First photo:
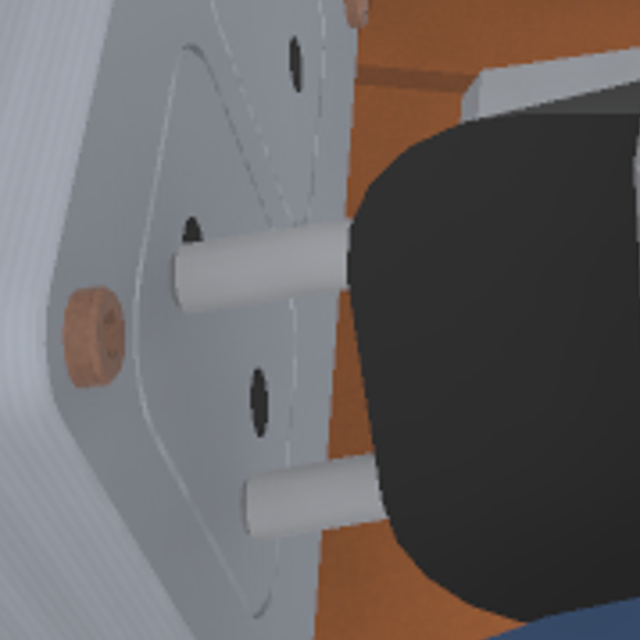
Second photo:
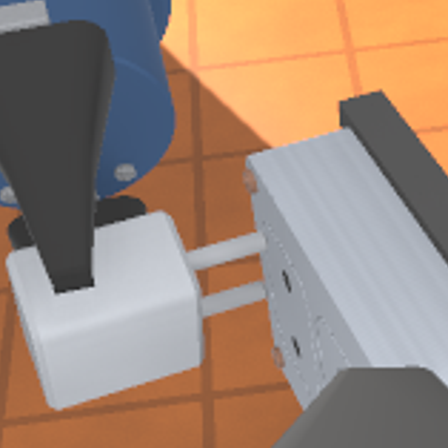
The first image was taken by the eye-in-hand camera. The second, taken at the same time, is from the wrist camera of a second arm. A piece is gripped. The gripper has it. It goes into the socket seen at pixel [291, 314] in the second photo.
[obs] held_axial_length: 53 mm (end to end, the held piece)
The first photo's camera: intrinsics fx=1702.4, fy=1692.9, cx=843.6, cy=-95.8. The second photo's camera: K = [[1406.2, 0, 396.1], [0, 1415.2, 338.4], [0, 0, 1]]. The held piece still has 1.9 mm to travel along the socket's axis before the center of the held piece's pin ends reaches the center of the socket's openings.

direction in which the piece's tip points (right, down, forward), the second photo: [0.92, -0.29, 0.28]
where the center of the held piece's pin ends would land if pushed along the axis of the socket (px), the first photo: (183, 402)
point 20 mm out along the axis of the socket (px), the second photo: (204, 341)
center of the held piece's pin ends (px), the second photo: (264, 265)
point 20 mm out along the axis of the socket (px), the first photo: (511, 296)
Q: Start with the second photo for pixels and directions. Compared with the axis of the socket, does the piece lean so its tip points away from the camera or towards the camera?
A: away
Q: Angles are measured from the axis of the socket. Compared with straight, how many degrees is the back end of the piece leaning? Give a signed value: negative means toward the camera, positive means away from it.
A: -2°
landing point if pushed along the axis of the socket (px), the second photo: (273, 262)
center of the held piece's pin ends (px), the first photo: (213, 398)
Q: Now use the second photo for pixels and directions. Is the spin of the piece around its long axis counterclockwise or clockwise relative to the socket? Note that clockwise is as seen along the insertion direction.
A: clockwise
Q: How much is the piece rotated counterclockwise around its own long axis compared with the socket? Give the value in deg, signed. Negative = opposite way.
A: -18
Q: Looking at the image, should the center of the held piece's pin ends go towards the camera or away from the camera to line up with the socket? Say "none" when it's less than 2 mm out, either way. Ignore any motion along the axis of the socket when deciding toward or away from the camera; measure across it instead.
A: towards
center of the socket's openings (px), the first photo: (228, 332)
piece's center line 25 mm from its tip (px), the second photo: (156, 297)
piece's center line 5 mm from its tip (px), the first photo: (292, 385)
